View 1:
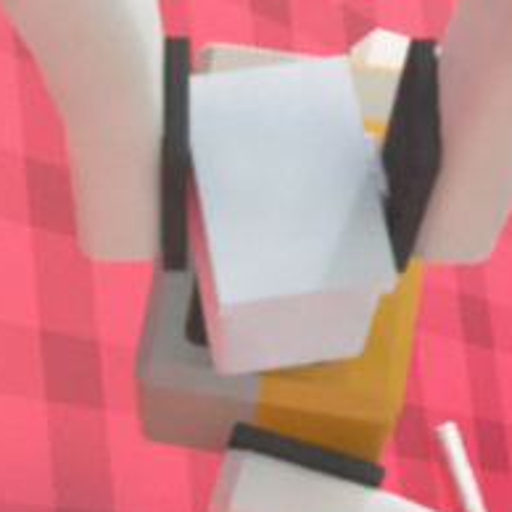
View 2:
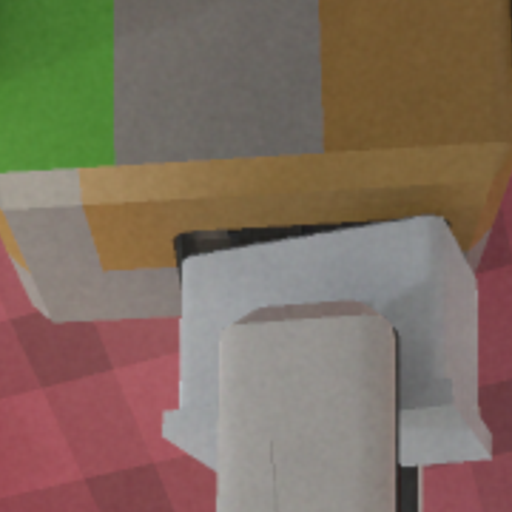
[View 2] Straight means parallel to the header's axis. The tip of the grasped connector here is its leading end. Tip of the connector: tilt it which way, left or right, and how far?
2° to the left
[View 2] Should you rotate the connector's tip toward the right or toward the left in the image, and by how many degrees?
Toward the left, 2°
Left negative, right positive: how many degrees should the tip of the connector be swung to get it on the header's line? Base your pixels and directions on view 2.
-2°
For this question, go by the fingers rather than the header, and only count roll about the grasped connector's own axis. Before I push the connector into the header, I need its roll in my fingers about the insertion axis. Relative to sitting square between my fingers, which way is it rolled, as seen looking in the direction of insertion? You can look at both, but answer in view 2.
Counterclockwise
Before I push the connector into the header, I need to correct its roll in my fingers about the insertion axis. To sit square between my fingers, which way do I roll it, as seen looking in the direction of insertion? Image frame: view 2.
Clockwise
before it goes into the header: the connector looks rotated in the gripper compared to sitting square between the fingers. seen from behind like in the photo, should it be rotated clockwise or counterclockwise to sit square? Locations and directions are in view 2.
clockwise
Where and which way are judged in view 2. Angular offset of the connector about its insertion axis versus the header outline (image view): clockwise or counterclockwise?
counterclockwise
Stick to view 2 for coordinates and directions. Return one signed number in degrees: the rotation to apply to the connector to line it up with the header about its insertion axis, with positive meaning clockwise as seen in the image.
19
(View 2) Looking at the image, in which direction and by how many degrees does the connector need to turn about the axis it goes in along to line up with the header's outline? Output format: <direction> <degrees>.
clockwise 19
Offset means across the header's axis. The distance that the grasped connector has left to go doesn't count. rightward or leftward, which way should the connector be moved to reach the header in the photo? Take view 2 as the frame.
leftward
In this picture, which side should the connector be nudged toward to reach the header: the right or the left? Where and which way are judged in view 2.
It should be nudged toward the left.
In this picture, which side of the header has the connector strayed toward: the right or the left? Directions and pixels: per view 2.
It has strayed toward the right.
